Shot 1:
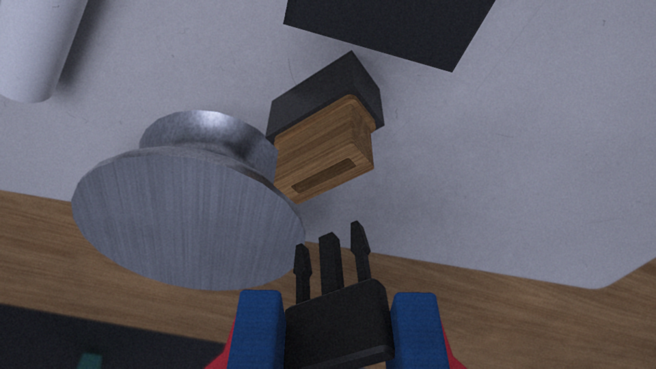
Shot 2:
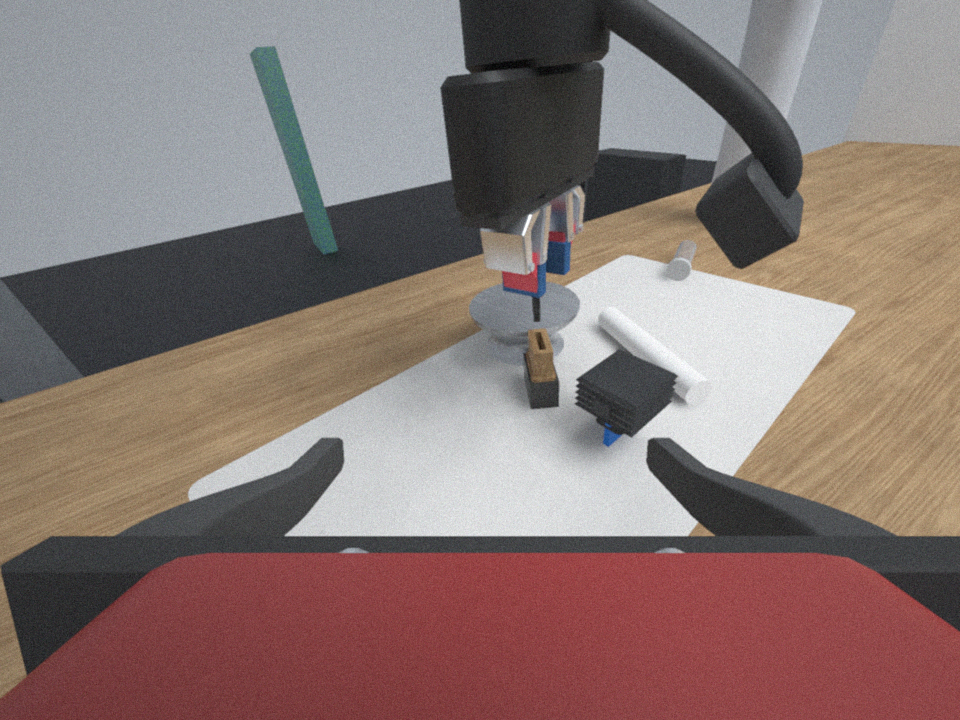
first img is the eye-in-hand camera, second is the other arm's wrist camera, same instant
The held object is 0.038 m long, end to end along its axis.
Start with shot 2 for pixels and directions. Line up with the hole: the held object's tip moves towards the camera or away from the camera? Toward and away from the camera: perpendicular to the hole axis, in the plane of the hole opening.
away

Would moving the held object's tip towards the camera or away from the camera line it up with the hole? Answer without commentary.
away

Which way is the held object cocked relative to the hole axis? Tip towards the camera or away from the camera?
away

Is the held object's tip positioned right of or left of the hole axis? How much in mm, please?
left, 2.7 mm

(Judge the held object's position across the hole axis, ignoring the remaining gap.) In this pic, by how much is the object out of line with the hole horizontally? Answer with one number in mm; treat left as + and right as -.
+2.7 mm

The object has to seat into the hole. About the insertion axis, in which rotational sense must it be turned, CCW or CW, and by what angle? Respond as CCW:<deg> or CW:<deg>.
CCW:5

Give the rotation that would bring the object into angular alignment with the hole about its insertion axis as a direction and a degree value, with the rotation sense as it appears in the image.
anticlockwise 5 deg

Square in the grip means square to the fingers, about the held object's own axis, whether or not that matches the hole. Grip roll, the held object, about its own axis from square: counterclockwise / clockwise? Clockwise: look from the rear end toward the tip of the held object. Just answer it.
counterclockwise

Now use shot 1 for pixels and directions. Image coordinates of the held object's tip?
(329,236)

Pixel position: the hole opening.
(322,176)

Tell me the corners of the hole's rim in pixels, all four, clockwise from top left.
(290,186), (348,157), (356,166), (298,194)

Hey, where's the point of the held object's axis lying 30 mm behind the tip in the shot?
(336,336)

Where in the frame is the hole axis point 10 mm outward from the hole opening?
(321,199)

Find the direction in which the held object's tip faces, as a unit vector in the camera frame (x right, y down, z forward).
[-0.05, -0.70, 0.71]

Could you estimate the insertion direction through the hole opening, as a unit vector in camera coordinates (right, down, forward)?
[0.02, -0.73, 0.68]

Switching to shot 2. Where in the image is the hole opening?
(540,340)

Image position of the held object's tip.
(536,313)

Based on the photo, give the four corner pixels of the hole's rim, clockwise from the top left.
(534,332), (540,331), (546,349), (539,350)

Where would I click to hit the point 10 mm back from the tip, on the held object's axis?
(535,300)

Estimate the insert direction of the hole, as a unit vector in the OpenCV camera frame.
[0.09, 0.81, 0.58]

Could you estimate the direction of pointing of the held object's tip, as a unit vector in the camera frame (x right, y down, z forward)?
[0.10, 0.76, 0.64]

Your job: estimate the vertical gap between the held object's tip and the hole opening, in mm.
23.2 mm

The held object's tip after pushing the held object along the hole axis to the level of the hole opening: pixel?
(536,341)

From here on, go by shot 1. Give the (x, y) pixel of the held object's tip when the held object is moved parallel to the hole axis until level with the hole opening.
(329,180)

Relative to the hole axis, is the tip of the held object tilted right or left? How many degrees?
left, 4 degrees
